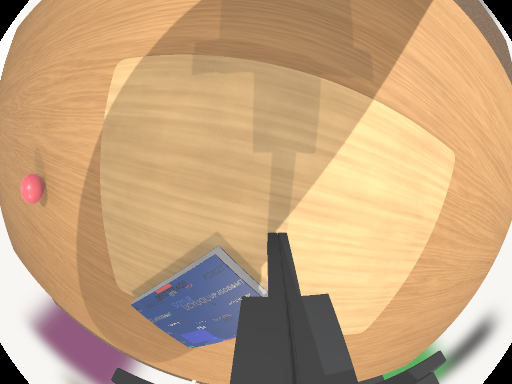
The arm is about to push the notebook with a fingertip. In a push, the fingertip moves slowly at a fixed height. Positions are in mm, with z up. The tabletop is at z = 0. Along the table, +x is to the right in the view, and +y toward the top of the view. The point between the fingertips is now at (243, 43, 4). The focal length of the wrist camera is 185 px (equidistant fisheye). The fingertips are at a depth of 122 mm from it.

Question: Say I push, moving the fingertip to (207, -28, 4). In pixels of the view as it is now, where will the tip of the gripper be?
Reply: (232, 305)

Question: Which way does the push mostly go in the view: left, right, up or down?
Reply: down

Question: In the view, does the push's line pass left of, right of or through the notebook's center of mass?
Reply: Right of it

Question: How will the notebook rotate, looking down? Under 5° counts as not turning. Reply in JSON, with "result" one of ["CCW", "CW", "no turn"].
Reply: {"result": "CW"}
